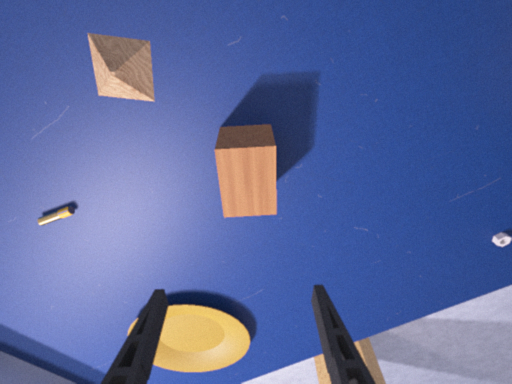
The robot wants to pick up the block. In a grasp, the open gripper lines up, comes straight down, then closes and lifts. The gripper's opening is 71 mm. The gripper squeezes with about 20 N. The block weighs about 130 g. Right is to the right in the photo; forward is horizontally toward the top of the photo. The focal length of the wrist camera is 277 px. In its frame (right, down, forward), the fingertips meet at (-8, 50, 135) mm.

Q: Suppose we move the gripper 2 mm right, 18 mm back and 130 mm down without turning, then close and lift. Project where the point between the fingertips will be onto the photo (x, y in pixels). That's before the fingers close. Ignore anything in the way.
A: (245, 187)

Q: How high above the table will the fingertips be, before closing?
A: 58 mm

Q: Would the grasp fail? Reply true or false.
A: true
